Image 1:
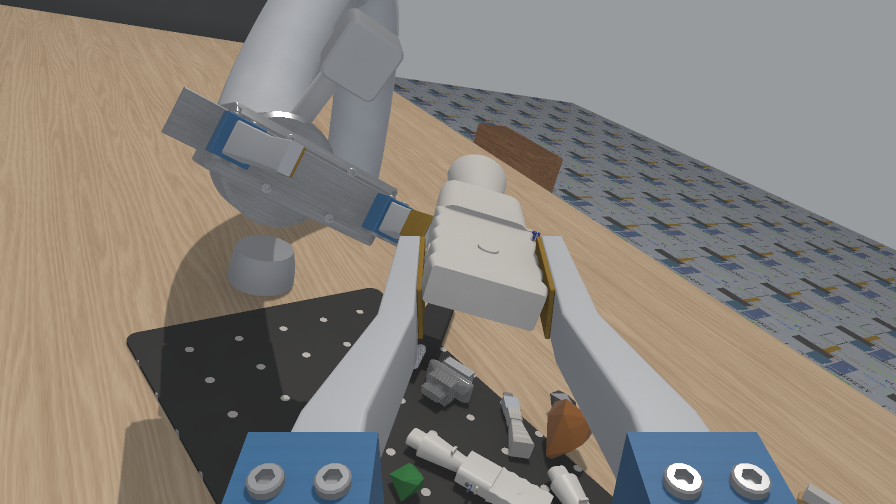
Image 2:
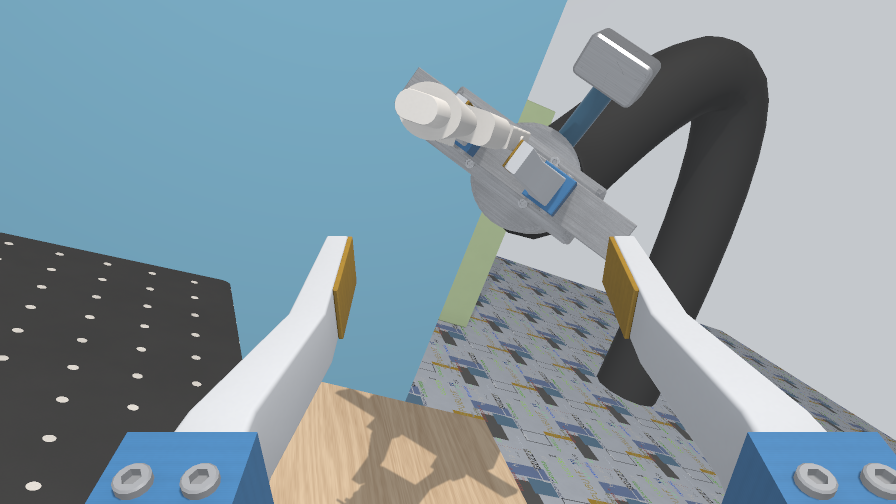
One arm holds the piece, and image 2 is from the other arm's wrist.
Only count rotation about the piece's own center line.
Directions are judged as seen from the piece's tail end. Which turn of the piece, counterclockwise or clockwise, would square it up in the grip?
counterclockwise

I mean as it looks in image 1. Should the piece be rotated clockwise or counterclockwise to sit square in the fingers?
counterclockwise

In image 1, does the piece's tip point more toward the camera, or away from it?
away

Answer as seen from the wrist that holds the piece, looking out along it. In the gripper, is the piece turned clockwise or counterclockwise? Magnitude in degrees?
16.6° clockwise
